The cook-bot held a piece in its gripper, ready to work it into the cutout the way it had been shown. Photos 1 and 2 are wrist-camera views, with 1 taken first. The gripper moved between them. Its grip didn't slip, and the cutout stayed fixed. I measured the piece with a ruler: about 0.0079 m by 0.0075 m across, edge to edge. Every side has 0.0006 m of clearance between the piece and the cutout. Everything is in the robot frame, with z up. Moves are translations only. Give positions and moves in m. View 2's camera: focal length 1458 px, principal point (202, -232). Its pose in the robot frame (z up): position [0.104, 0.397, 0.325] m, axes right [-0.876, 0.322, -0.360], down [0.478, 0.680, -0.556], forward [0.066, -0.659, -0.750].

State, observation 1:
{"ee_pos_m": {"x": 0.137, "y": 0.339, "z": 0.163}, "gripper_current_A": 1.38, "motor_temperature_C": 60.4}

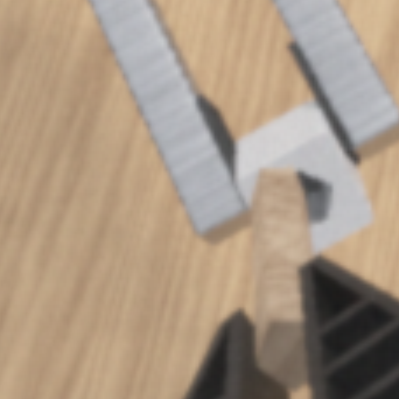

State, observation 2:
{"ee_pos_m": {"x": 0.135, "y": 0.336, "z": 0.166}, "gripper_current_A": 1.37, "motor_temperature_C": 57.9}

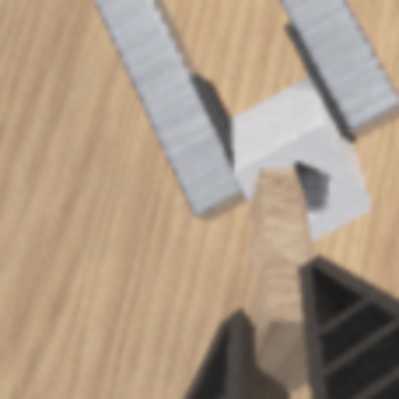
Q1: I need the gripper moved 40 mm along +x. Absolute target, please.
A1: {"x": 0.175, "y": 0.336, "z": 0.166}
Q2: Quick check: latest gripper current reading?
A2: 1.37 A
